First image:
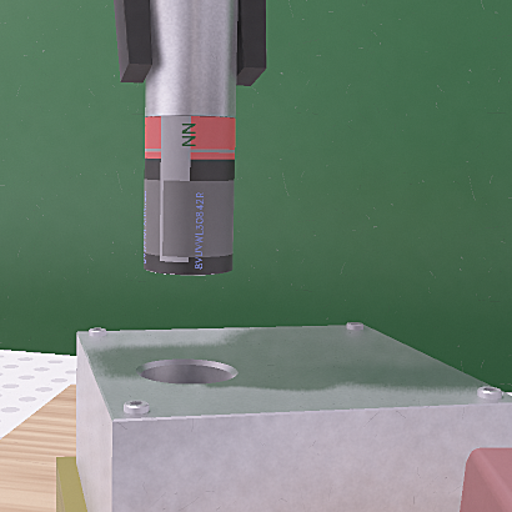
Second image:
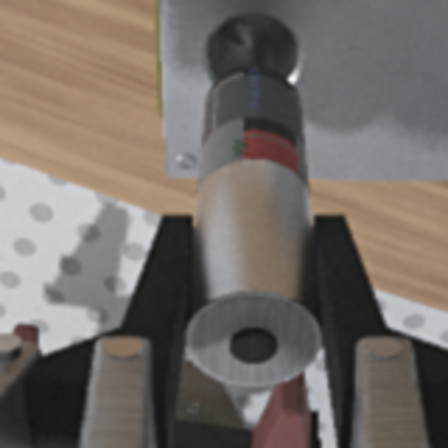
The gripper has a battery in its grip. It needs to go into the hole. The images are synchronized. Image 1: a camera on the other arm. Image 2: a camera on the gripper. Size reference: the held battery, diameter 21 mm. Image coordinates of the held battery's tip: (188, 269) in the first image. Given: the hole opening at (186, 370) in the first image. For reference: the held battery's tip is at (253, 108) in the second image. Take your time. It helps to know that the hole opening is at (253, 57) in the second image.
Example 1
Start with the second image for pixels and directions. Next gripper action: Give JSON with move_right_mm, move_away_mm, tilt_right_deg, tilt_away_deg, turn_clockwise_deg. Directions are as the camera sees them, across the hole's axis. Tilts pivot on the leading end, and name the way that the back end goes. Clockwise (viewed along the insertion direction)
{"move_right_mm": 0.0, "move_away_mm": 0.0, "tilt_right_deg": 0, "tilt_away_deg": 0, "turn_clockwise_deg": 0}

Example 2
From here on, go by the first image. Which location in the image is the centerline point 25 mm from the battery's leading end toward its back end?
(189, 163)

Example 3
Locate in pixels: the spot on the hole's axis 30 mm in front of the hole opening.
(188, 245)

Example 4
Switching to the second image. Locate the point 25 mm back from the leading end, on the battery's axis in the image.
(253, 174)

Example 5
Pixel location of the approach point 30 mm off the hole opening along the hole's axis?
(253, 122)

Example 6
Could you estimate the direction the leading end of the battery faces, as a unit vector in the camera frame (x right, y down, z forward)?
[0.00, -0.54, 0.84]

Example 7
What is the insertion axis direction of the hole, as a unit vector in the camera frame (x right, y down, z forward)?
[0.00, -0.54, 0.84]

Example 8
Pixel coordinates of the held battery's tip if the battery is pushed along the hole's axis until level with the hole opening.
(253, 57)

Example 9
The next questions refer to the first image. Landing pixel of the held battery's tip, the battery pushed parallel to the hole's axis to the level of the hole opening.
(186, 370)

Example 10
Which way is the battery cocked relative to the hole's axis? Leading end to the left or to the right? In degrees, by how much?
0°
